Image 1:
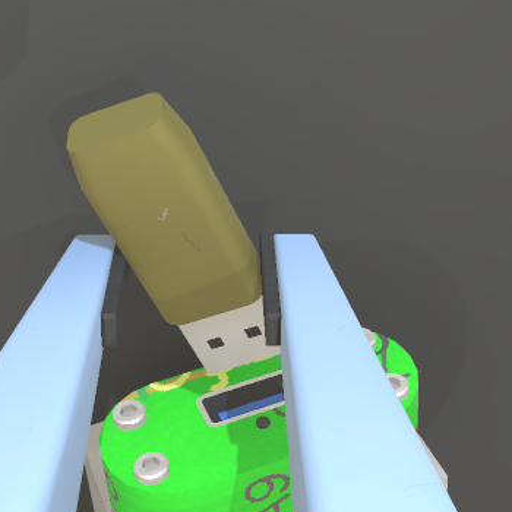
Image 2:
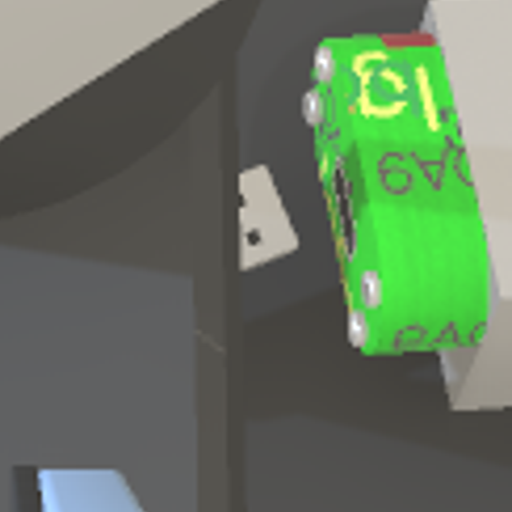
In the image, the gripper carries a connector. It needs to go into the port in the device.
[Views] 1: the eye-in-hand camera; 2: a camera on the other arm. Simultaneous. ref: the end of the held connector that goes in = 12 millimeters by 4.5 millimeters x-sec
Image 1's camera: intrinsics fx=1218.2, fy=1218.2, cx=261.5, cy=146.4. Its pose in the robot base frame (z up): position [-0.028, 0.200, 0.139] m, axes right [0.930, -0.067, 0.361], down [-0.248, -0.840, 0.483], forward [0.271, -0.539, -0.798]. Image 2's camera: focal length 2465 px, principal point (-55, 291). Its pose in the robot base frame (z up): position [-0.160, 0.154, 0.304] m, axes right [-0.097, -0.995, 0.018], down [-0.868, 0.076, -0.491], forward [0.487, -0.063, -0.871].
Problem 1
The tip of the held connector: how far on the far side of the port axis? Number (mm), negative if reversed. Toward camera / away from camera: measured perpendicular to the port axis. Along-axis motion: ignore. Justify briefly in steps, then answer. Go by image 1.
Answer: Image 1: leading end at (249, 351), port at (249, 397)
Image 2: leading end at (278, 208), port at (344, 209)
Let g be the gap along the axis, d the offset away from image 1's camera, and s the offset to the right in image 1
s ≈ 0.7 mm
In image 1 it looks 6.2 mm out along the axis: 0.72 g + 0.7 d = 6.2
In image 2 it looks 8.8 mm out along the axis: 0.97 g + 0.22 d + 0.05 s = 8.8
Solving: g = 9.2 mm, d = -0.6 mm
=> -0.6

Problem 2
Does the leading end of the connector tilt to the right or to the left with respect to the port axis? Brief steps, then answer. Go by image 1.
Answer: Leading end at (249, 351)
30 mm back along its center line: (159, 198)
If it were straight, that would be at (231, 167)
The difference has a component of 75.1 px to the left
At about 8.22 px/mm, that's 75.1 / 8.22 = 9.1 mm
Its rear end leans asin(9.1 / 30) = 18° that way, so its leading end points to the right
=> right

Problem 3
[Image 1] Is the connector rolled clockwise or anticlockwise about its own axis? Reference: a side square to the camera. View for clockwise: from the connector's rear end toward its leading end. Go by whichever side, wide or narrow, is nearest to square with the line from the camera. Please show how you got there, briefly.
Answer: Across its leading end, its midline runs from (208, 363) to (291, 339)
Square to the camera, that would run from (211, 374) to (287, 328)
So it's rolled about 21° clockwise
=> clockwise

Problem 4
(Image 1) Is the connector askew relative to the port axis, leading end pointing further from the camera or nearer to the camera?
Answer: further

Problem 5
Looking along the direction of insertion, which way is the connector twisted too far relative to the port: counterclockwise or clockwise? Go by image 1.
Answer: clockwise

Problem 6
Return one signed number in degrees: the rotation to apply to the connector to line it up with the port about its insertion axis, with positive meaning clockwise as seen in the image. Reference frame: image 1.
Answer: -20

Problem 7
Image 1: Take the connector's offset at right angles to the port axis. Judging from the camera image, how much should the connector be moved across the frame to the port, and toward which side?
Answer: 0.7 mm toward the left

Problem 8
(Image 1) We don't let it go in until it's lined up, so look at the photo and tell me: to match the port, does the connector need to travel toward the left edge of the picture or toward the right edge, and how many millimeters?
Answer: Toward the left edge, 0.7 mm

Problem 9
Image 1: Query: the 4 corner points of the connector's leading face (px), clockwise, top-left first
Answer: (208, 350), (290, 326), (292, 351), (208, 376)

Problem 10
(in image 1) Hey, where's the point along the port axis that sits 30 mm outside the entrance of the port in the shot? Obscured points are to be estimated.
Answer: (232, 225)

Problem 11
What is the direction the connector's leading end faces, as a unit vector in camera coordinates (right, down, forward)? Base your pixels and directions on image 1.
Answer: [0.36, 0.72, 0.60]

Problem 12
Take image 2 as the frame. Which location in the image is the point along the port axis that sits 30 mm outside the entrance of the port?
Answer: (125, 225)

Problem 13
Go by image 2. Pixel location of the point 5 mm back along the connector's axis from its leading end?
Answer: (245, 221)

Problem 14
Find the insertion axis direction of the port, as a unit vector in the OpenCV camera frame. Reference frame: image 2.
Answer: [1.00, -0.08, 0.06]

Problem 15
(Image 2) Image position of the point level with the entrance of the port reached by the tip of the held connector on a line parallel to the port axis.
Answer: (345, 203)

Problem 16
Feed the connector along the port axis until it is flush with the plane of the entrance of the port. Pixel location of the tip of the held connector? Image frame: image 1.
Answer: (254, 400)
